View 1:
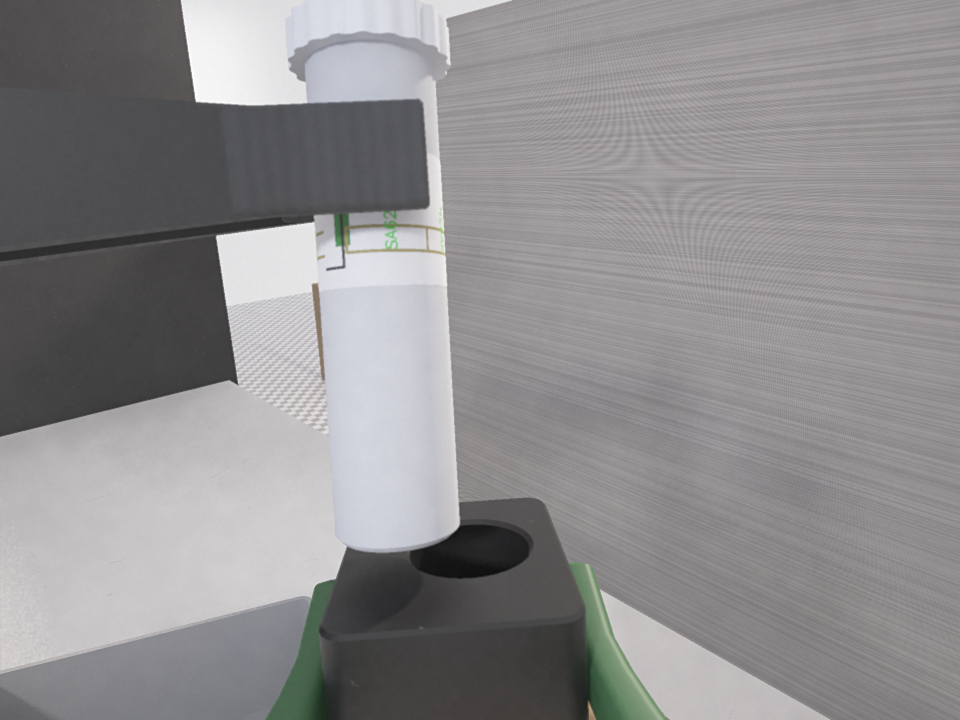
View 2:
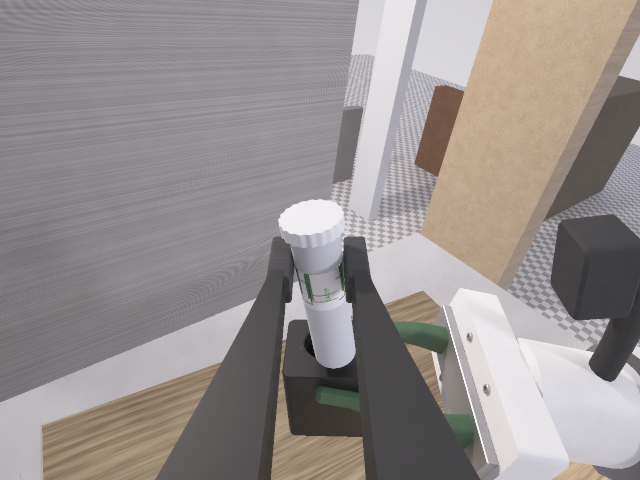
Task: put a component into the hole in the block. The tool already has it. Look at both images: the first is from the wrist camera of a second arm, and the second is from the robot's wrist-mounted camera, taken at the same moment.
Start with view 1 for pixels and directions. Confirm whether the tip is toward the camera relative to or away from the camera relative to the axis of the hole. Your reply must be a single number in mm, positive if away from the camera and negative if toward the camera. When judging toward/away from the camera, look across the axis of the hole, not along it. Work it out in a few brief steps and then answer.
View 1: tip at (398, 532), hole at (469, 545)
View 2: tip at (335, 352), hole at (324, 341)
Let g be the gap along the axis, d the offset away from view 1's camera, and s the offset to the right in view 1
s ≈ -12.2 mm
In view 1 it looks 3.0 mm out along the axis: 0.9 g + 0.44 d + 0.02 s = 3.0
In view 2 it looks 5.3 mm across the axis (right is positive): -1.0 d = 5.3
Solving: g = 6.2 mm, d = -5.3 mm
So: -5.3

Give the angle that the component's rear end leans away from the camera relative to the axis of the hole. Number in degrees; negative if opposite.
7

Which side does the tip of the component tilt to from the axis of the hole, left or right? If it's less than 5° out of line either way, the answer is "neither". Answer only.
neither
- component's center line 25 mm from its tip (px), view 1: (389, 386)
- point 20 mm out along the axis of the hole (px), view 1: (462, 439)
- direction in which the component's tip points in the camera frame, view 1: [0.05, 1.00, 0.05]
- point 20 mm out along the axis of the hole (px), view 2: (324, 316)
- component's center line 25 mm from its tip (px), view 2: (329, 318)
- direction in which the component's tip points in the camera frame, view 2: [0.14, 0.81, 0.57]
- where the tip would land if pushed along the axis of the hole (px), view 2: (335, 360)
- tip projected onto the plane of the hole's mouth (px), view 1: (401, 566)

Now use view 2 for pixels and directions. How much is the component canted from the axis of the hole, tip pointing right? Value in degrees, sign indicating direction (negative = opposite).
7

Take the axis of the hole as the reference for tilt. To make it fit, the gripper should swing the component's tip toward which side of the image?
Left
